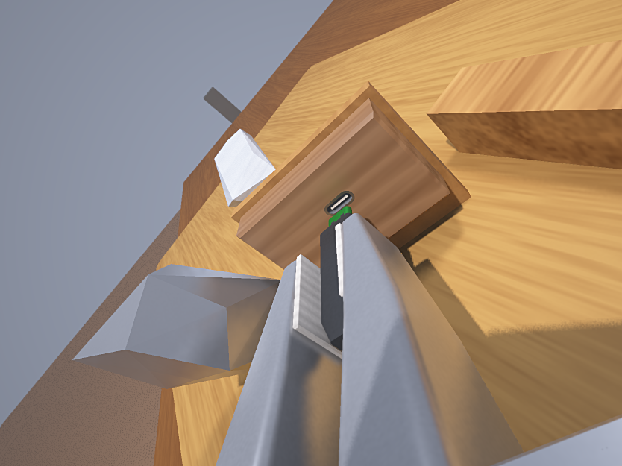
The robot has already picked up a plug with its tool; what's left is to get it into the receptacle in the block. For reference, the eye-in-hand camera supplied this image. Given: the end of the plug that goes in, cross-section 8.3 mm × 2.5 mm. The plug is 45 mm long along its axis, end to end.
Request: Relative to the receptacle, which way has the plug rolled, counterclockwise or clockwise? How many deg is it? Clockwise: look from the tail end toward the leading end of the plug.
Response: 0 degrees
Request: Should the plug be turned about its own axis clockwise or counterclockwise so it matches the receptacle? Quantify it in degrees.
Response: 0 degrees
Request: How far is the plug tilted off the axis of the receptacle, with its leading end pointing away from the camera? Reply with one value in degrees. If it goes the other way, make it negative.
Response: 0
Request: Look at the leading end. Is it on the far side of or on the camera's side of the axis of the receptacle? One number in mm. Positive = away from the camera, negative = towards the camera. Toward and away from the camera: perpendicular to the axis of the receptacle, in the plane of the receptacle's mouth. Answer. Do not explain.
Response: 0.0
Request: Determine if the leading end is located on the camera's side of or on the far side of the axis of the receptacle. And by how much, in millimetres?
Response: 0.0 mm
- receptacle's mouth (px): x=339, y=203
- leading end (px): x=339, y=215
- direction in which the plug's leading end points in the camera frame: [-0.02, -0.60, 0.80]
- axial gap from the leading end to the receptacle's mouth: 6.2 mm
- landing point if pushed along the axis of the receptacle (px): x=338, y=203
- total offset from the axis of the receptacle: 0.1 mm
